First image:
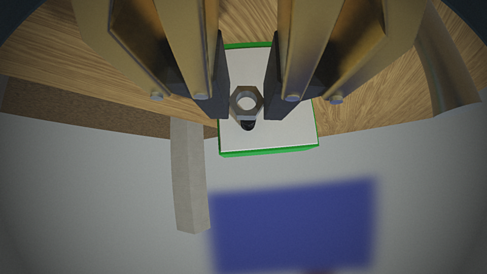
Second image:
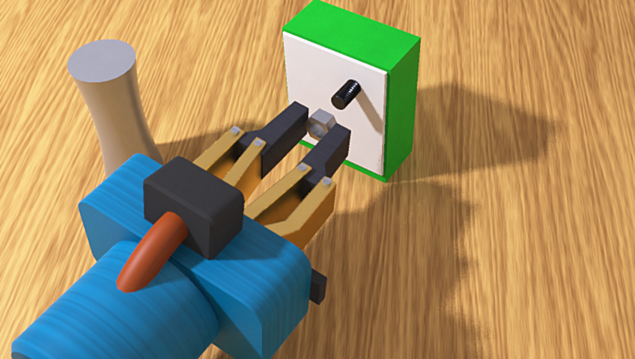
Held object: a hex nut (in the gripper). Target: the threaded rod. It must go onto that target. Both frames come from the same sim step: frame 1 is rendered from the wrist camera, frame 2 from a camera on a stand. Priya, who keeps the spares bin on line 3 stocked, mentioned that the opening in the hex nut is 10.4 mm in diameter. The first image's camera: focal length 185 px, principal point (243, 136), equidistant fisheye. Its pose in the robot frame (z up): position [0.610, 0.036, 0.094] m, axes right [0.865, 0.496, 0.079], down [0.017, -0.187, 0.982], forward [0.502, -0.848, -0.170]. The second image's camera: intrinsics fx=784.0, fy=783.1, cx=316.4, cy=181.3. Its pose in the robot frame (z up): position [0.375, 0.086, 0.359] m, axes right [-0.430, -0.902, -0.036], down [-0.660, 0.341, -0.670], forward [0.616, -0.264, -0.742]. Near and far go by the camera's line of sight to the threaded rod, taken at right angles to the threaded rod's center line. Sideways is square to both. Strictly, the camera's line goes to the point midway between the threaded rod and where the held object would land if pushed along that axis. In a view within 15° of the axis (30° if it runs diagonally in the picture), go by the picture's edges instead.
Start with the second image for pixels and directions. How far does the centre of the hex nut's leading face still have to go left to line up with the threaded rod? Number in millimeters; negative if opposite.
2.3
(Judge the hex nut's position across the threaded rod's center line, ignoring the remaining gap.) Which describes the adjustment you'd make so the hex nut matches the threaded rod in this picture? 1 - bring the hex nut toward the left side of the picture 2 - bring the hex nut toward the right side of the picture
1
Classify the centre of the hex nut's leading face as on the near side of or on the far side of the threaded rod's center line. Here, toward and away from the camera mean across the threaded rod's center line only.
Far side
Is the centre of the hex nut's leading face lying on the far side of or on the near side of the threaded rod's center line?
Far side
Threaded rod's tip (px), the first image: (248, 117)
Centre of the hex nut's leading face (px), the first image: (246, 106)
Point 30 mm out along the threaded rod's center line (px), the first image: (249, 99)
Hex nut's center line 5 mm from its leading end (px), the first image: (246, 102)
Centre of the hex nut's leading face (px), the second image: (326, 121)
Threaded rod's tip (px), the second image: (337, 103)
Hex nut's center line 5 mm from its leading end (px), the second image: (321, 126)
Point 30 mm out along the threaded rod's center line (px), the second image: (307, 135)
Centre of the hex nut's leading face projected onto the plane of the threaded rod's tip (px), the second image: (339, 107)
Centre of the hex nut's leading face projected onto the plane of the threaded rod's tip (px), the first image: (246, 113)
